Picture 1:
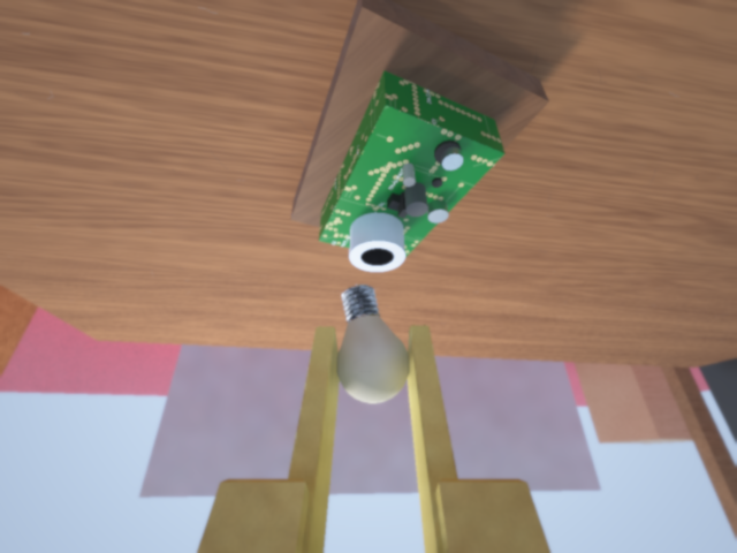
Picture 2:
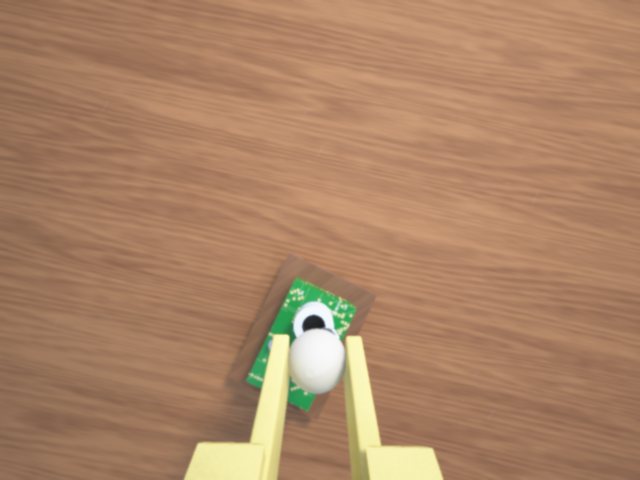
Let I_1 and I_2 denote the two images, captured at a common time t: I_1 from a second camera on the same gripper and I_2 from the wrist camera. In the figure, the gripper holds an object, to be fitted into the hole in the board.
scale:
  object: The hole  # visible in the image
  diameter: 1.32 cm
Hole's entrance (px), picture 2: (313, 326)
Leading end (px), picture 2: (328, 339)
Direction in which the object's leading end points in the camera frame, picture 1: [-0.20, -0.85, 0.48]
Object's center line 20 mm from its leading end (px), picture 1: (369, 345)
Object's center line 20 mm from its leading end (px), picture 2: (319, 354)
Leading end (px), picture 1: (357, 292)

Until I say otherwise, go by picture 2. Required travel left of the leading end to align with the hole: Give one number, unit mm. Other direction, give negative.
7

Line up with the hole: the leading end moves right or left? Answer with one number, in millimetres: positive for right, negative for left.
-7
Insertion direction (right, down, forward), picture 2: [0.00, 0.01, 1.00]

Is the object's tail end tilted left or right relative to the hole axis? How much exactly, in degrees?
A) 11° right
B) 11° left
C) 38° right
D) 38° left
B

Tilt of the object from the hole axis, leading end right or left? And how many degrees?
11° right
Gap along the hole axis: 16 mm

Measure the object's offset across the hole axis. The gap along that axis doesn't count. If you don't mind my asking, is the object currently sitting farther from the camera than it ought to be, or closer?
farther
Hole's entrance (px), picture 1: (377, 257)
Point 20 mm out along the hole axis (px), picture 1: (378, 304)
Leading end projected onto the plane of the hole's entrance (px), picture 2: (327, 329)
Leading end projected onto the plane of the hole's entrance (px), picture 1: (358, 255)

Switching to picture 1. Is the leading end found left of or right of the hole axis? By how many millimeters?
7 mm left

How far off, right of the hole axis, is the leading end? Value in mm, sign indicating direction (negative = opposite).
-7
